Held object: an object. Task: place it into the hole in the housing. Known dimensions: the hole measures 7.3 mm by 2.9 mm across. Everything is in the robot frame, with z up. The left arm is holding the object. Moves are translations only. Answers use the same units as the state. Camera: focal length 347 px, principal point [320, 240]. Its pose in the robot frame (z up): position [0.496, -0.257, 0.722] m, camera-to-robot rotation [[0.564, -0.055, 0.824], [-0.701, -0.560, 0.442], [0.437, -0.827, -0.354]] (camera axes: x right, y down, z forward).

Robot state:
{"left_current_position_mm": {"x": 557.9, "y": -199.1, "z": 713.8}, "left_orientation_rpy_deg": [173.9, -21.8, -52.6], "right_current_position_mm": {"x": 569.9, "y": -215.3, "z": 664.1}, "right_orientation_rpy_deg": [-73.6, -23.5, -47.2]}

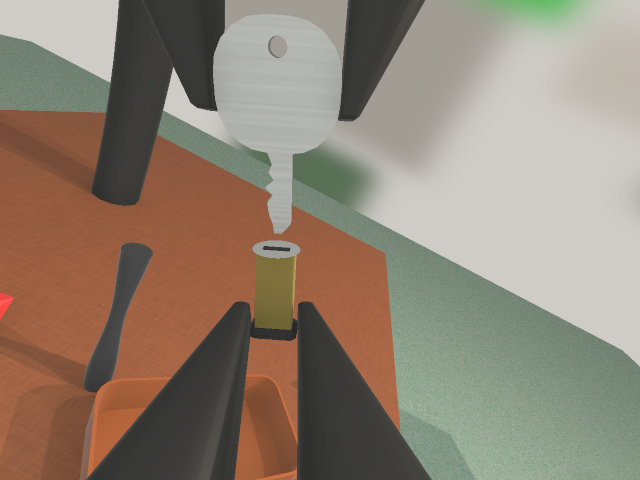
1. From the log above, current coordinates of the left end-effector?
{"x": 557.9, "y": -199.1, "z": 713.8}

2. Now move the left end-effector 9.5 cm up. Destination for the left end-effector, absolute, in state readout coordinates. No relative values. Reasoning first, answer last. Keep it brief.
Now at {"x": 557.9, "y": -199.1, "z": 713.8}
Move by {"x": 0.0, "y": 0.0, "z": 95.0}
x: 557.9 + 0.0 = 557.9
y: -199.1 + 0.0 = -199.1
z: 713.8 + 95.0 = 808.8
So: {"x": 557.9, "y": -199.1, "z": 808.8}
